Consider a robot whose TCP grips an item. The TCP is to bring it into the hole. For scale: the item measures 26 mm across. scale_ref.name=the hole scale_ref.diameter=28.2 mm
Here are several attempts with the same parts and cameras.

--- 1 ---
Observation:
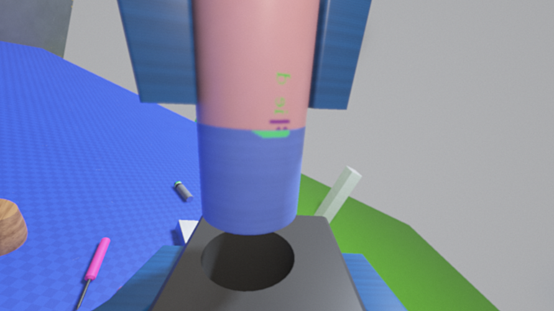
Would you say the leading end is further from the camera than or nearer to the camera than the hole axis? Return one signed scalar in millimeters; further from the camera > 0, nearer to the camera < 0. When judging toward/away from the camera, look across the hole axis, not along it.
0.0
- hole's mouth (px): [248, 253]
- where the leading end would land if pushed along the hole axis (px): [248, 253]

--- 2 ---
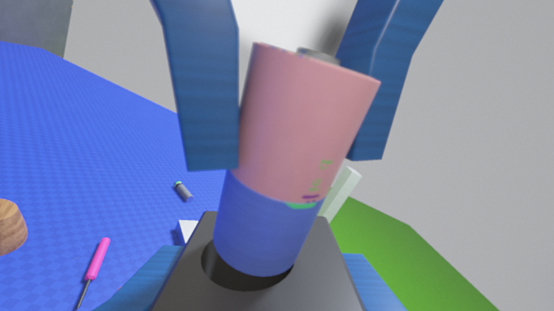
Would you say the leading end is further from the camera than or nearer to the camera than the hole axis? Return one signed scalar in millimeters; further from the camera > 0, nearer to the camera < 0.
0.7
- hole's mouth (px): [248, 253]
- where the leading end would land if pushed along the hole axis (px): [256, 251]

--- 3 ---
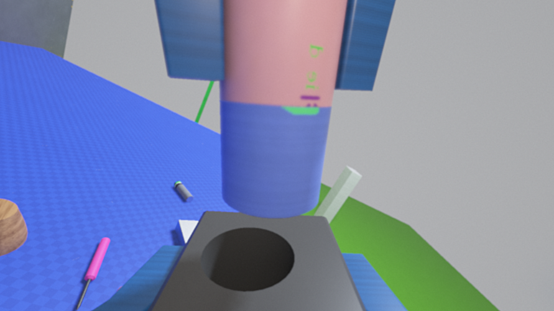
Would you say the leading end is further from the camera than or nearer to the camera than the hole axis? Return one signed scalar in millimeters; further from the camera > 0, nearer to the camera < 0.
-0.2
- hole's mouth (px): [248, 253]
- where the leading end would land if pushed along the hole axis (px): [266, 254]

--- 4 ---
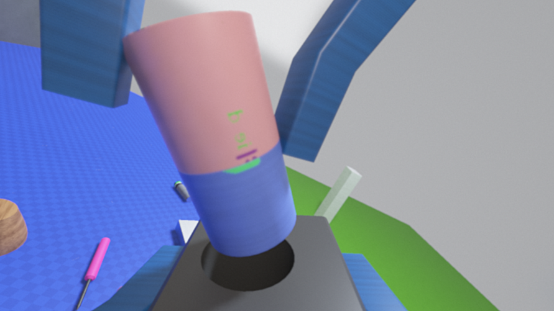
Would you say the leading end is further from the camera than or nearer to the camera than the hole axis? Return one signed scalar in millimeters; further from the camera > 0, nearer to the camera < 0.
1.8
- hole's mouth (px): [248, 253]
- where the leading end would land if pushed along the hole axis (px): [252, 249]

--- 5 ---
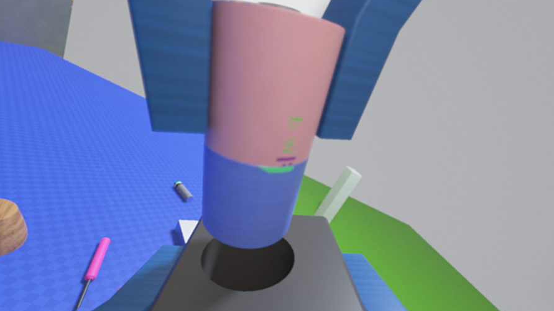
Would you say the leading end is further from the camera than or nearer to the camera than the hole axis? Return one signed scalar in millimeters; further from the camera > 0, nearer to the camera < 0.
3.2
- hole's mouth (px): [248, 253]
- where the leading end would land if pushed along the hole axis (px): [246, 246]

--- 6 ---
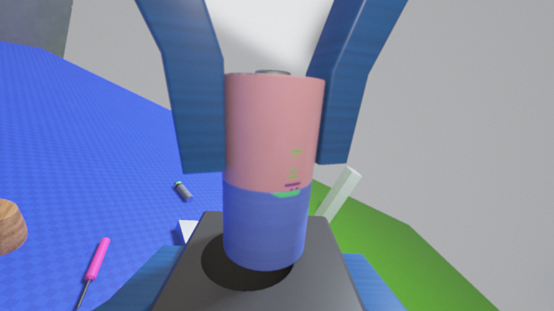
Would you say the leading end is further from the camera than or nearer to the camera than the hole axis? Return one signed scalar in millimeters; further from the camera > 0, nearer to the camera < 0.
5.3
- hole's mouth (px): [248, 253]
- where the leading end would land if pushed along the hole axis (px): [263, 242]

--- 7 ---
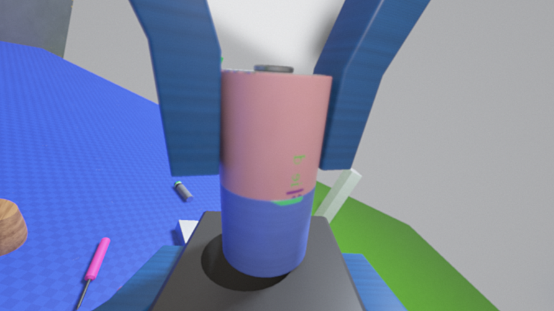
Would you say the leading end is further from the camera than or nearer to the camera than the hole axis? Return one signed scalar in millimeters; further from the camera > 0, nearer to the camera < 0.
3.2
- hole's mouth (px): [248, 253]
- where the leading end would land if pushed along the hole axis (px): [264, 247]

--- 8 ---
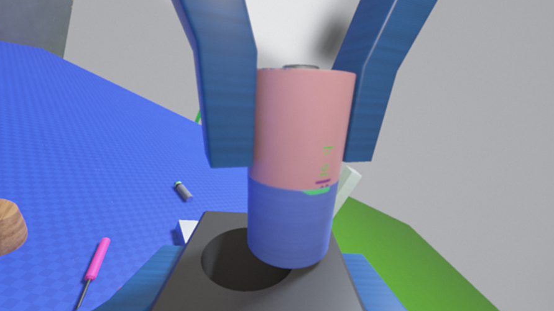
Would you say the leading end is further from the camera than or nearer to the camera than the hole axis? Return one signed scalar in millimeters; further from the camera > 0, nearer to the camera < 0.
5.8
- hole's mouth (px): [248, 253]
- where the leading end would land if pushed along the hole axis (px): [286, 243]
